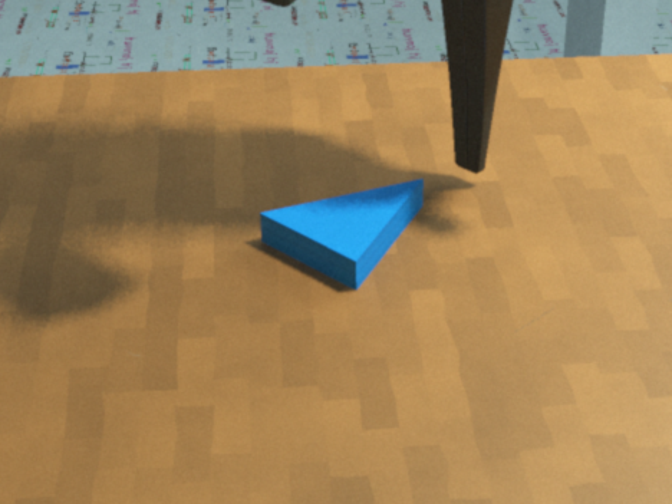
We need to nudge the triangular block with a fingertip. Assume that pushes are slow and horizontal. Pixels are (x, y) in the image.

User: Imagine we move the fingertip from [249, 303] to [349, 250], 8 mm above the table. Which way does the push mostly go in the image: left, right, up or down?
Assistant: right

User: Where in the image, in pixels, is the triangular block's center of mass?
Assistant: [347, 230]

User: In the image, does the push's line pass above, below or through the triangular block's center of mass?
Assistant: Below it

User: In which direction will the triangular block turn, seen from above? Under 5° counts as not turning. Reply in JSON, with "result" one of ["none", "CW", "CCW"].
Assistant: {"result": "CCW"}
